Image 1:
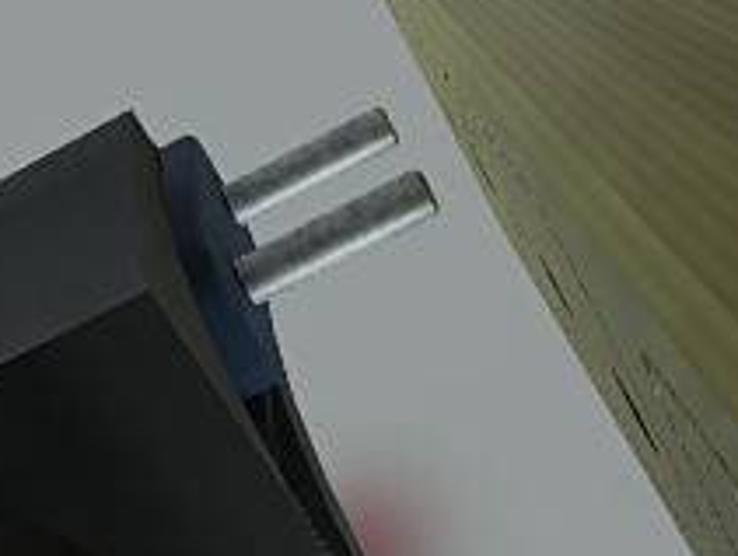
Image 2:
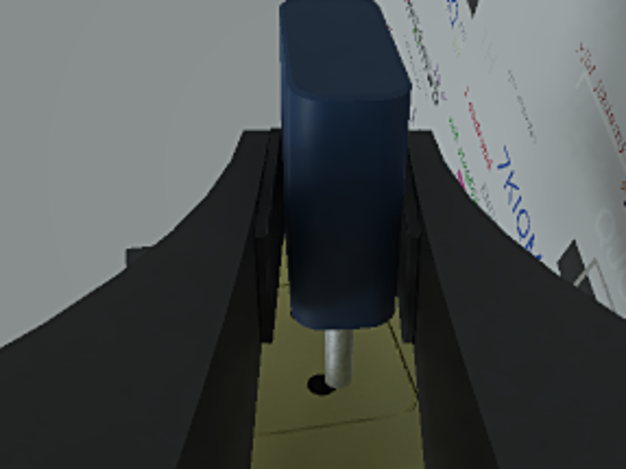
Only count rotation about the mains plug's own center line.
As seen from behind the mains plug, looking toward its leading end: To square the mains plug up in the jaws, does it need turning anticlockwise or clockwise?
Clockwise
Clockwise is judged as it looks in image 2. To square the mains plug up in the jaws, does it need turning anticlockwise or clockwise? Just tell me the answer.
Clockwise
